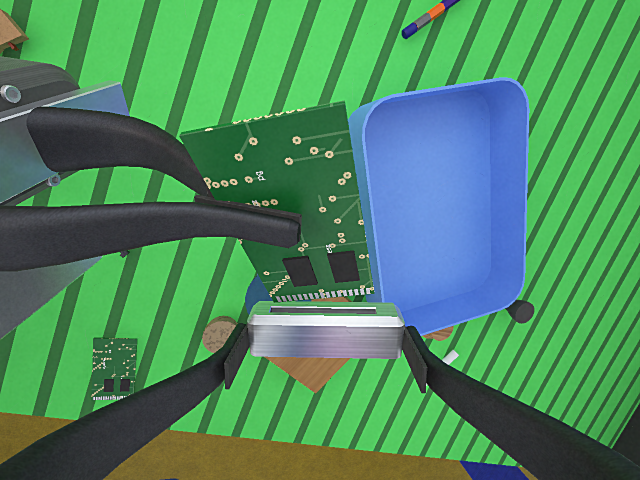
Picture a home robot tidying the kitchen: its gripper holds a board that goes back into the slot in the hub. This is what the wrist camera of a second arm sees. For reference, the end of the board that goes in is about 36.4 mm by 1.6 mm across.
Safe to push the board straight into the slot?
Not yet. Swing the board's back end 12° right and 26° farther from the camera, pivoting on its tip. Turn it 3° counterclockwise, as seen from its back end. Then slide it straight in.

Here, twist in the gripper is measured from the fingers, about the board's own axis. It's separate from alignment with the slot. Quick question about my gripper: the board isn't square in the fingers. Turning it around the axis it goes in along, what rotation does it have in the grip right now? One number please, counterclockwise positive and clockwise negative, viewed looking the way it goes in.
8°

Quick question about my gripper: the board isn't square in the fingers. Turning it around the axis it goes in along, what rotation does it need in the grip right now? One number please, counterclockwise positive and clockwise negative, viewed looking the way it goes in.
-8°
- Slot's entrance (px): [323, 309]
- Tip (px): [323, 296]
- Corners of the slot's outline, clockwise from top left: [271, 306], [375, 308], [376, 313], [269, 311]
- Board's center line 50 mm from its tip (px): [282, 184]
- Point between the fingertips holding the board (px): [303, 221]
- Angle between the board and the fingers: 75°
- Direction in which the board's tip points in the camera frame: [0.21, 0.69, 0.69]
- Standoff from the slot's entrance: 5.5 mm
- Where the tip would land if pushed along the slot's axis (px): [323, 310]
